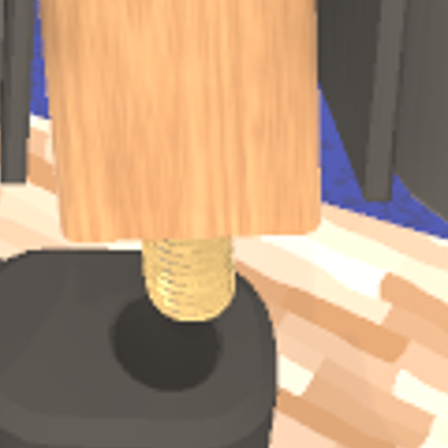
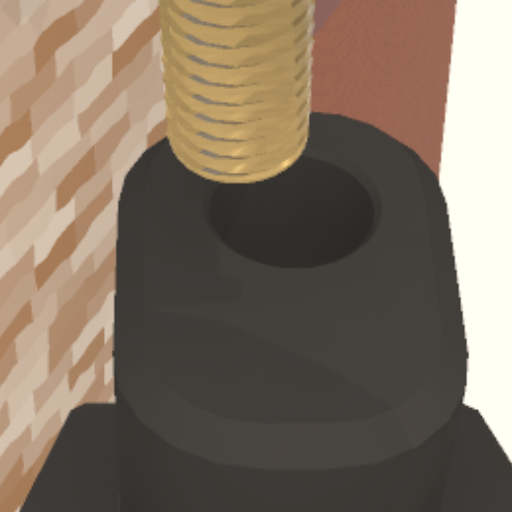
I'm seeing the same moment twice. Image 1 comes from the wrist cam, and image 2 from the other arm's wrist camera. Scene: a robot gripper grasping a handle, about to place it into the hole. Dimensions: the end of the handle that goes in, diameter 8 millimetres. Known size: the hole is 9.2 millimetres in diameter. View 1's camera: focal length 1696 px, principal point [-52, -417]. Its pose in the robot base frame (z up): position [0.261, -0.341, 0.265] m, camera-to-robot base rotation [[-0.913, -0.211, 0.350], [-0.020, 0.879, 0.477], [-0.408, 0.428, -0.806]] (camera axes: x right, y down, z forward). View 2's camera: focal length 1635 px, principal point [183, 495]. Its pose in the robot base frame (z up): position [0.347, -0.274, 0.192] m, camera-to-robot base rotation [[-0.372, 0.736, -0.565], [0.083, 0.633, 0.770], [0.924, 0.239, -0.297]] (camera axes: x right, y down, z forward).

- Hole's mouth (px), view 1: [166, 337]
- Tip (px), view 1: [190, 284]
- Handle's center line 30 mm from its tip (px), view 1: [175, 38]
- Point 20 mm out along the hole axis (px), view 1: [179, 190]
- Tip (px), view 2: [238, 134]
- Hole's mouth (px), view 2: [292, 204]
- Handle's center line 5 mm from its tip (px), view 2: [237, 66]
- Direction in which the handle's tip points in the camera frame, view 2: [0.04, 0.53, 0.85]
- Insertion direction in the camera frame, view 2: [0.00, 0.61, 0.79]
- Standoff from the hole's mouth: 3 mm
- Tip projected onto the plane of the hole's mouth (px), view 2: [236, 179]
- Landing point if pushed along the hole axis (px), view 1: [188, 306]
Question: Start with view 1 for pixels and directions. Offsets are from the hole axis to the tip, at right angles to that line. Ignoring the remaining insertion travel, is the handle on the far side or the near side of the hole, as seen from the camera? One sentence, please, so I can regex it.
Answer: It is on the far side.
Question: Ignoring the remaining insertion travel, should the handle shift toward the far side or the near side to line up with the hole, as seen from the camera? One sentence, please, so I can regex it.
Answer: It should shift toward the near side.
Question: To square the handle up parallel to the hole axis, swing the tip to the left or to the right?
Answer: Left
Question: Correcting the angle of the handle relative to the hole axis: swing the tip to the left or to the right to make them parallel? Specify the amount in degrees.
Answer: Left, 6 degrees
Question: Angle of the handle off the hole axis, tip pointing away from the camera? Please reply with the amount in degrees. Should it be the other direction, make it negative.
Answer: -1
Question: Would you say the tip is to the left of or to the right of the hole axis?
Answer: Right
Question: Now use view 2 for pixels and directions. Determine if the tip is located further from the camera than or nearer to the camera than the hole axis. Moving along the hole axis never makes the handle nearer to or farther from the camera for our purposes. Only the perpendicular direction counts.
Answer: Further
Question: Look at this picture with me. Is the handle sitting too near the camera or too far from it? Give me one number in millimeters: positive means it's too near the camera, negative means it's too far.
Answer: -2 mm
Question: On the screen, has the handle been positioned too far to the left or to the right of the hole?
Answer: It has been positioned too far to the left.
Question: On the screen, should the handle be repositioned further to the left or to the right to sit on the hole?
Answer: It should be repositioned further to the right.
